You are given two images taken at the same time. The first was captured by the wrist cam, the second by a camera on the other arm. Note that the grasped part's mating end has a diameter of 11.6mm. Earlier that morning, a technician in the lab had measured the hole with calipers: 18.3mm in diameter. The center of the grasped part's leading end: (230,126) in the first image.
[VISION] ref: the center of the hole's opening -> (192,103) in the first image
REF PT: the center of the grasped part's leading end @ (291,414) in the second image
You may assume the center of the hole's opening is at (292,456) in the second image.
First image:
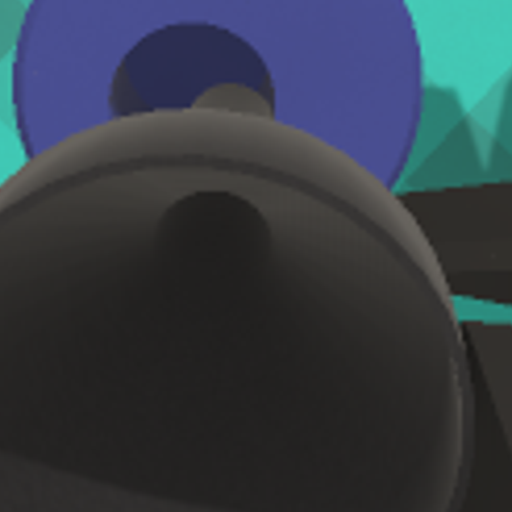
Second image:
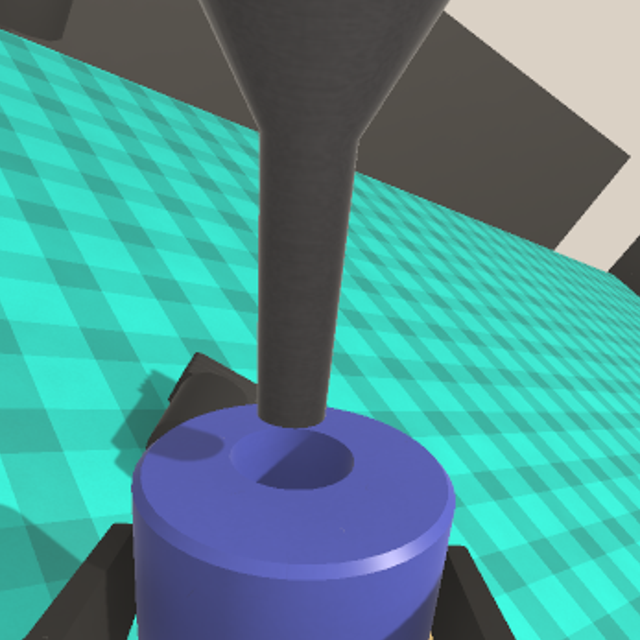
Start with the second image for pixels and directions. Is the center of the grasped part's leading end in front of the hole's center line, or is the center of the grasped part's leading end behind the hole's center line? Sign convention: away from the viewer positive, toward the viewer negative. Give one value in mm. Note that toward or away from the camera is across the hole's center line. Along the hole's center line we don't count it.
-4.2
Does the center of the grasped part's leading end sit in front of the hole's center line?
Yes
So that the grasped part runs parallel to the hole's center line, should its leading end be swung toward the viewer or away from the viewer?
Away
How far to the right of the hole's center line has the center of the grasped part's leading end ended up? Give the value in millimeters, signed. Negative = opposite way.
-0.7
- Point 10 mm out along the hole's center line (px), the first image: (190,127)
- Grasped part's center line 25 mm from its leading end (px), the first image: (218,205)
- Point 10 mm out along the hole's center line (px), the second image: (297,394)
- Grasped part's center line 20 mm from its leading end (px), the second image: (300,267)
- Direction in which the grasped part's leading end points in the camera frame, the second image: [-0.09, 0.92, 0.37]
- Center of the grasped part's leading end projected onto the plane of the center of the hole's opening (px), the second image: (287,470)
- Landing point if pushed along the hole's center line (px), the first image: (230,104)
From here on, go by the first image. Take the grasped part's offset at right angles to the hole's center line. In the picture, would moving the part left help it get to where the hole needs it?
Yes
